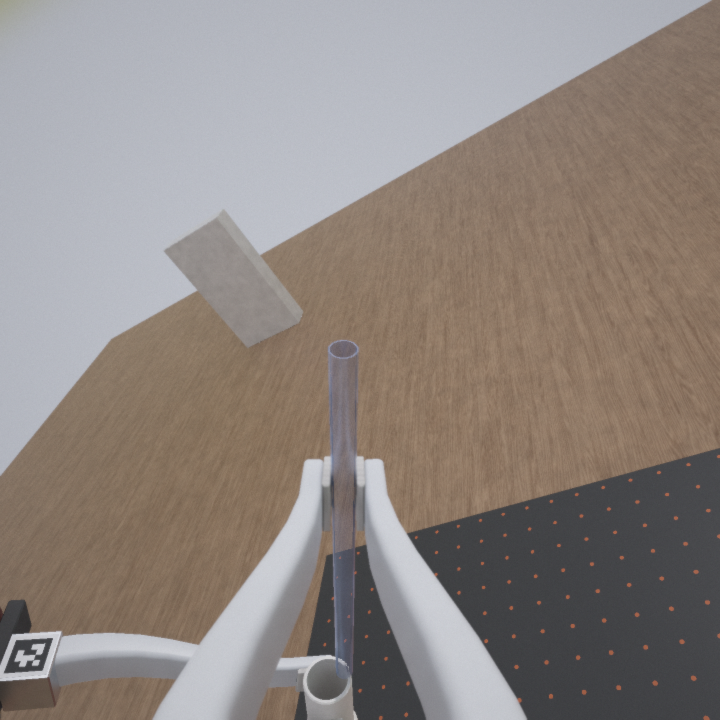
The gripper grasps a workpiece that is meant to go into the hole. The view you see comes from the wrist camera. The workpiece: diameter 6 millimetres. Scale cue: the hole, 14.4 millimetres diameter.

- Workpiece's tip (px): (344, 670)
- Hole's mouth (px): (327, 678)
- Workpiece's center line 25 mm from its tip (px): (344, 635)
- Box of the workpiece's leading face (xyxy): [335, 661, 352, 679]
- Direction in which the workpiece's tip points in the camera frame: [-0.03, 0.78, 0.63]
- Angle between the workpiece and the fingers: 68°
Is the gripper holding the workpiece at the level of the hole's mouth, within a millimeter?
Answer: Yes
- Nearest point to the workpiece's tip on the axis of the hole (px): (327, 677)
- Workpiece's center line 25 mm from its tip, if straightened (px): (341, 627)
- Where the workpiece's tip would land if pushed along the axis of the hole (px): (344, 671)
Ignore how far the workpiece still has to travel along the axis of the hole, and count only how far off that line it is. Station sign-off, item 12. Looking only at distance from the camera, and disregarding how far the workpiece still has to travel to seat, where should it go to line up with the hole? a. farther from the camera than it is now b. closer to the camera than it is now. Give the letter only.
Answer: b
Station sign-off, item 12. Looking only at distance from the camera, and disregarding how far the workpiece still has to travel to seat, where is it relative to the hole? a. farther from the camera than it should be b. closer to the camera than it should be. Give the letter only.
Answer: a
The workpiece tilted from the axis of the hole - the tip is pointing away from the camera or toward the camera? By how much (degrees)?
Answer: Away, 7°
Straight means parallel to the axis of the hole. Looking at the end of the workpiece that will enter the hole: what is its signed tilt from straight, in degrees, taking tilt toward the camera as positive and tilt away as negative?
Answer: -7°
